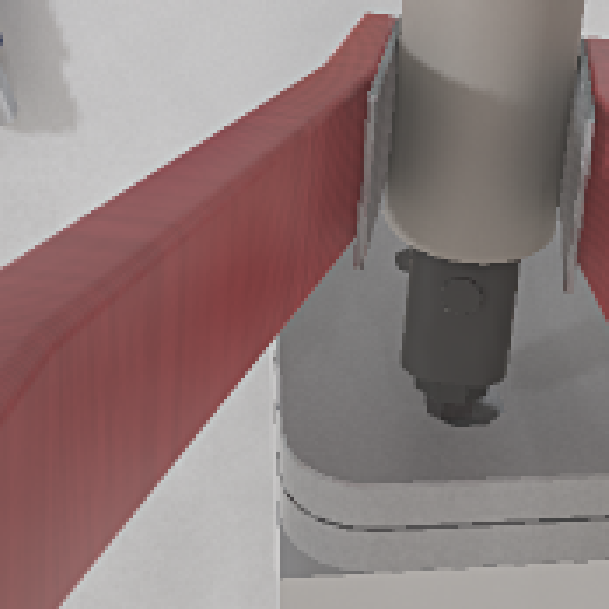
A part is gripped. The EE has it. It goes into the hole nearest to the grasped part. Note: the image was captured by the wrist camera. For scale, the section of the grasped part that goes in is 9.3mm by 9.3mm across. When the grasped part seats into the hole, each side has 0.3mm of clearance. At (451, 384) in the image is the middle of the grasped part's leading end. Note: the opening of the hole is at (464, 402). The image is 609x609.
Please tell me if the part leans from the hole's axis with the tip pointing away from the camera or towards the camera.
Towards
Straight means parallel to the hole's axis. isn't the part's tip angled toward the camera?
yes
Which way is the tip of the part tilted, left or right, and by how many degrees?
Left, 2.8 degrees
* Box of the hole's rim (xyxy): [424, 380, 504, 426]
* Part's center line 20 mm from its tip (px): (467, 241)
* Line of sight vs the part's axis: 59.5 degrees
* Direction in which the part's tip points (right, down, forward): [-0.09, 0.96, 0.28]
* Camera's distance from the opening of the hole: 18.0 cm
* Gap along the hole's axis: 3.2 mm
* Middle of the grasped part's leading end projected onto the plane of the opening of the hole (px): (450, 405)
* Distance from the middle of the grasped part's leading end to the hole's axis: 1.9 mm
